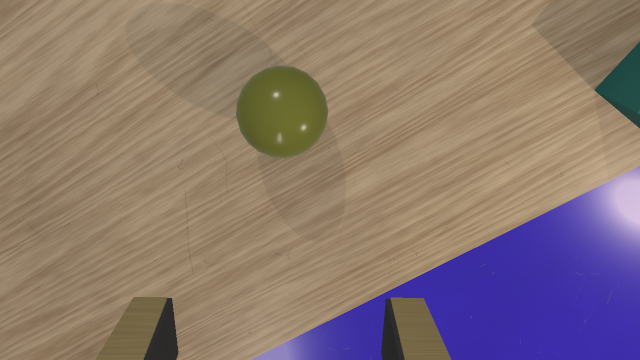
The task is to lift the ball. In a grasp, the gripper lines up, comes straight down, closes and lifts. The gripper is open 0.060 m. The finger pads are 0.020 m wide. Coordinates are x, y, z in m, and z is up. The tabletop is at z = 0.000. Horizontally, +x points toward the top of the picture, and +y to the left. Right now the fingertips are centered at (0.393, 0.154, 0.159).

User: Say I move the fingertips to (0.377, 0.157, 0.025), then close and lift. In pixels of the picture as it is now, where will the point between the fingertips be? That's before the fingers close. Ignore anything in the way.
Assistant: (287, 183)

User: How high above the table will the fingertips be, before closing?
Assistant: 0.025 m

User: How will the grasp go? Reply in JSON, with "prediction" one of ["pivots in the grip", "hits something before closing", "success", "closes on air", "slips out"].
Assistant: {"prediction": "closes on air"}
